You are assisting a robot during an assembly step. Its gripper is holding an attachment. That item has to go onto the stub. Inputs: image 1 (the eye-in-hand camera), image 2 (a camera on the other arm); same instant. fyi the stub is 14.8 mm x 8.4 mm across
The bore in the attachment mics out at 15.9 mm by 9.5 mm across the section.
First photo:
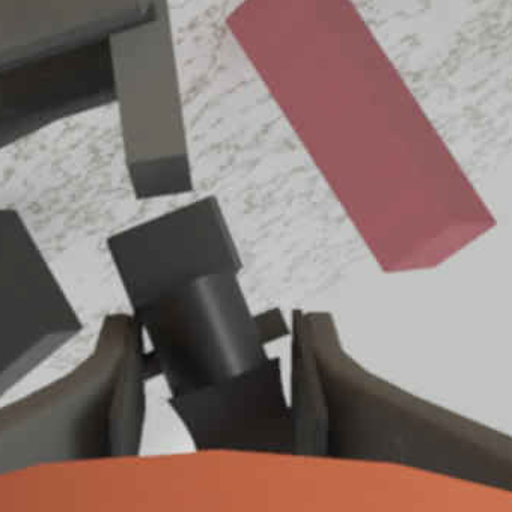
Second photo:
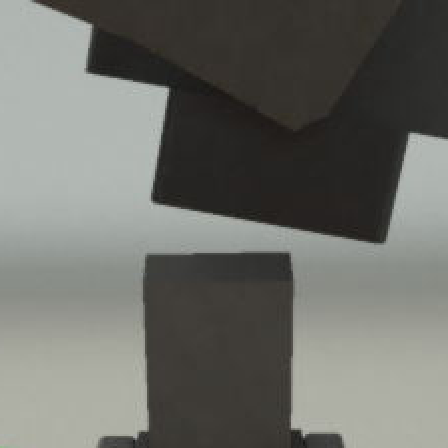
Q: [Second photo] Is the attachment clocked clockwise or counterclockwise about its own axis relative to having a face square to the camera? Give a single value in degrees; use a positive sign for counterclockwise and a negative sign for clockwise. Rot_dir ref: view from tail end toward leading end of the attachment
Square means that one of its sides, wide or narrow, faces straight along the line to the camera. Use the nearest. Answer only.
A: 2
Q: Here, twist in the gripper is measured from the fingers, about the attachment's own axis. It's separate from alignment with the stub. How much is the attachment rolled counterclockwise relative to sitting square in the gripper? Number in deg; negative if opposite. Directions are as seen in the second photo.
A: -3
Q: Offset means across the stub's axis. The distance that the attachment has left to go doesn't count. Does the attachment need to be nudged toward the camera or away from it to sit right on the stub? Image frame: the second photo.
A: Away from it
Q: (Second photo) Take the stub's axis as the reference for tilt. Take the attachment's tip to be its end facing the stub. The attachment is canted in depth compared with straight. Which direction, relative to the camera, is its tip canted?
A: Toward the camera
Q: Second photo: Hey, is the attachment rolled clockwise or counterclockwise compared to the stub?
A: clockwise
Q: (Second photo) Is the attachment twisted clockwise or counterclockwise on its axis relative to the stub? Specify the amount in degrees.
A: 2° clockwise
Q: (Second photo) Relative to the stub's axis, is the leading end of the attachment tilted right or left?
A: left
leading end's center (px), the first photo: (159, 226)
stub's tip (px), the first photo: (160, 178)
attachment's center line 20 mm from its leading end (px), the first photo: (211, 357)
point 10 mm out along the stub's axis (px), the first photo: (170, 247)
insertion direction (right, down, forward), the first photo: [-0.12, -0.98, 0.15]
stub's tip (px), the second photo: (217, 267)
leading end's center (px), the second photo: (265, 217)
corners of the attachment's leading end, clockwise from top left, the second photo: (156, 192), (371, 231), (386, 246), (148, 203)
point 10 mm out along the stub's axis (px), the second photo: (216, 168)
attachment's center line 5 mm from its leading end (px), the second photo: (275, 165)
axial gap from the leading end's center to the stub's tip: 5.4 mm
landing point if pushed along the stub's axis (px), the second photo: (265, 271)
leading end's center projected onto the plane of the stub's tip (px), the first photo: (155, 190)
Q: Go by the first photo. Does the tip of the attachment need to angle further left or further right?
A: Further right
